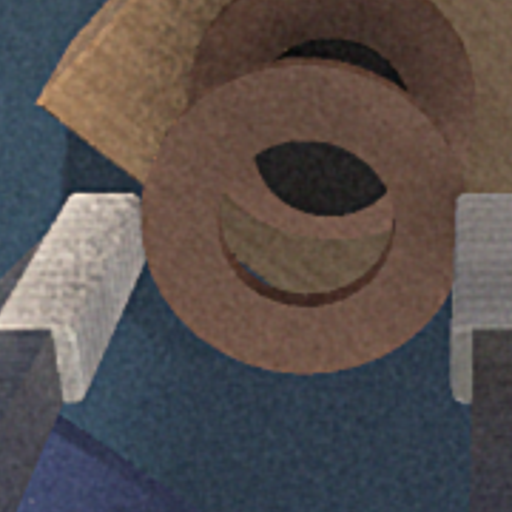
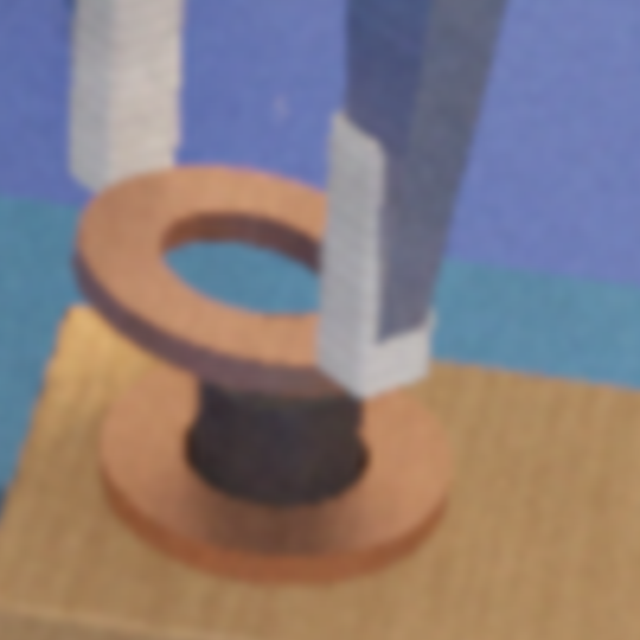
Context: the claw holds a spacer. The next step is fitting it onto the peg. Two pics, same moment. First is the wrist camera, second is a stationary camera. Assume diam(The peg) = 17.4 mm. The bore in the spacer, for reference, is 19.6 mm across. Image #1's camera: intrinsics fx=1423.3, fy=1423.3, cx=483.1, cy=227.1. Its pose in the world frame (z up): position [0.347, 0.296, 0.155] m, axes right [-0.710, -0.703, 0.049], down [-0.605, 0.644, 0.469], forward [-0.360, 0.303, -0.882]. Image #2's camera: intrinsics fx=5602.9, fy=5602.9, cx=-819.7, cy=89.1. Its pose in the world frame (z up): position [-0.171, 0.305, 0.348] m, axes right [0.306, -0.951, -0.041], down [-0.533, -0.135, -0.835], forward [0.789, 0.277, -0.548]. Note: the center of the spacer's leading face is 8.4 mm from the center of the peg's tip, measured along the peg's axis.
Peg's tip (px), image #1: (328, 151)
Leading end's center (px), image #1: (307, 213)
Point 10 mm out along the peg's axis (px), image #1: (323, 189)
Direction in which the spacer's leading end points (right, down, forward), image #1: [-0.10, -0.33, 0.94]
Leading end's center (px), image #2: (245, 295)
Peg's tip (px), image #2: (283, 361)
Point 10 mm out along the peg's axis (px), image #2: (289, 282)
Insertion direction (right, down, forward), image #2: [0.04, 0.84, 0.55]
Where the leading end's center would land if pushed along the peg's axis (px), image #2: (239, 361)
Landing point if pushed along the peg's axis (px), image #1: (311, 181)

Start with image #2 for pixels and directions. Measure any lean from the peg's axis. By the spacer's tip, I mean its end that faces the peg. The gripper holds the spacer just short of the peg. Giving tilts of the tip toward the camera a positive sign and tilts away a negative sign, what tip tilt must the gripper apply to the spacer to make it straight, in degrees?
-3°

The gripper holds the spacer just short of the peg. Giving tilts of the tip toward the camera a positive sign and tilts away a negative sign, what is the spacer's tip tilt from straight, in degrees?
+3°

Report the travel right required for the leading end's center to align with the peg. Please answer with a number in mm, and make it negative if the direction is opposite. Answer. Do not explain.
4.3
